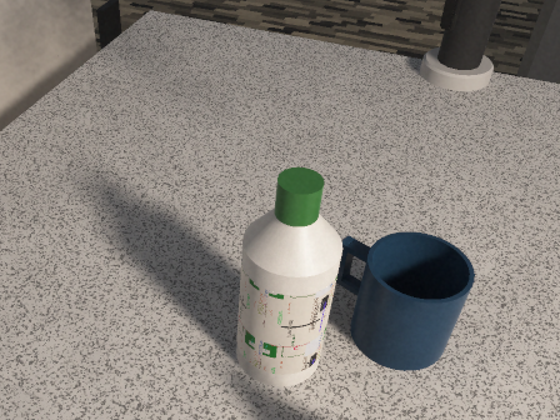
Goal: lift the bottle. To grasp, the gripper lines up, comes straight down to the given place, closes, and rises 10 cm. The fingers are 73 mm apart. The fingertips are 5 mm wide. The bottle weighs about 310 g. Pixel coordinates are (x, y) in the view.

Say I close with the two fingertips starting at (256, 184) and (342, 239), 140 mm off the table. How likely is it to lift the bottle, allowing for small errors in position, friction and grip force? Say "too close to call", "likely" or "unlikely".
likely
